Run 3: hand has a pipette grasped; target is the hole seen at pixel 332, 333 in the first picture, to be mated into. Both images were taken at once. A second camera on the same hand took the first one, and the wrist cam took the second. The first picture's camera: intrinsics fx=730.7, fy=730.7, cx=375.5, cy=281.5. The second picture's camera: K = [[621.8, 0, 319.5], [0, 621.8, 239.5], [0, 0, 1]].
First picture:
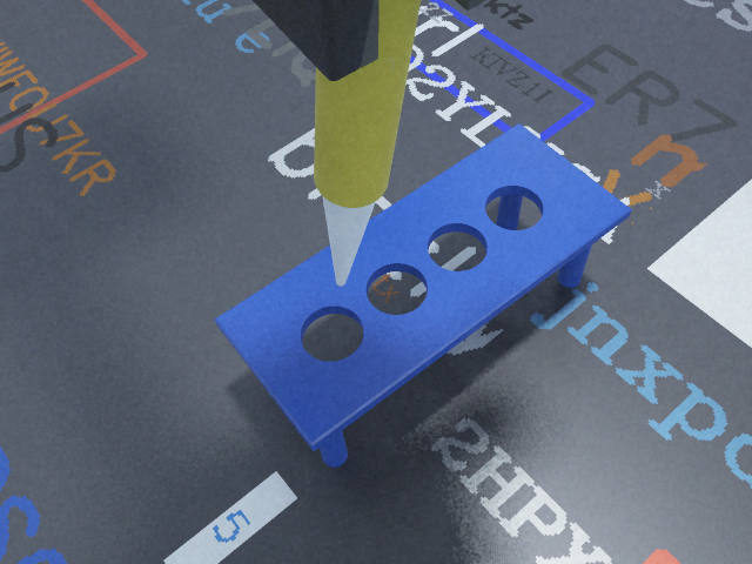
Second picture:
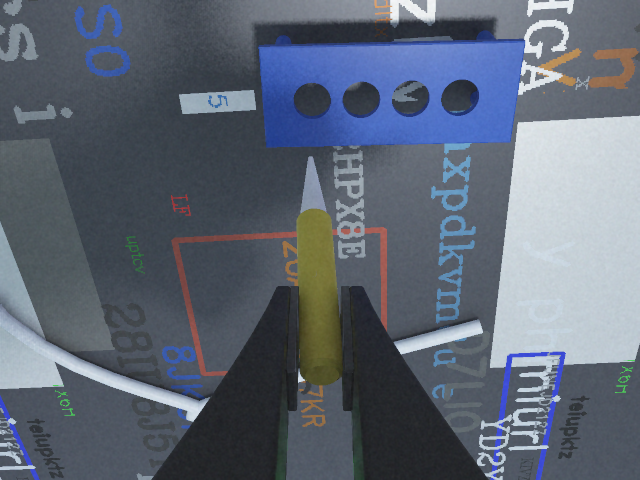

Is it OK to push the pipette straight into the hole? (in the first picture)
Not yet. Tilt the pipette's rear end 7° left and 8° farther from the camera, pivoting on its tip. Shift the pipette 3 mm left and 6 mm farther from the camera. Then slide it straight in.
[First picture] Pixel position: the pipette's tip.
(340, 281)
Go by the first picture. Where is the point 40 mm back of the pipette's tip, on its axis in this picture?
(359, 91)
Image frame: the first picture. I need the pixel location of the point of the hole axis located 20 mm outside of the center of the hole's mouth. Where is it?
(318, 268)
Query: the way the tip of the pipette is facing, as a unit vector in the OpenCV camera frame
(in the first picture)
[-0.09, 0.45, 0.89]
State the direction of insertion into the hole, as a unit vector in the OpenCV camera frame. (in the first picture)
[0.05, 0.55, 0.83]
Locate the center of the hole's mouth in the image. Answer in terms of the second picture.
(312, 101)
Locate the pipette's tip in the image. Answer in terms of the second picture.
(310, 158)
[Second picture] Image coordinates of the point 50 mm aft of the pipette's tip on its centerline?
(318, 296)
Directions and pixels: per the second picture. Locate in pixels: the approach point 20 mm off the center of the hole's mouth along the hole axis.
(311, 126)
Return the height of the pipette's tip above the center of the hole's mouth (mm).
25 mm
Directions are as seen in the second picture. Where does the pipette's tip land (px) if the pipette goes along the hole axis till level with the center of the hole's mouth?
(311, 123)
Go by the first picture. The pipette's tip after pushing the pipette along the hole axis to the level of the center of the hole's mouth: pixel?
(354, 361)
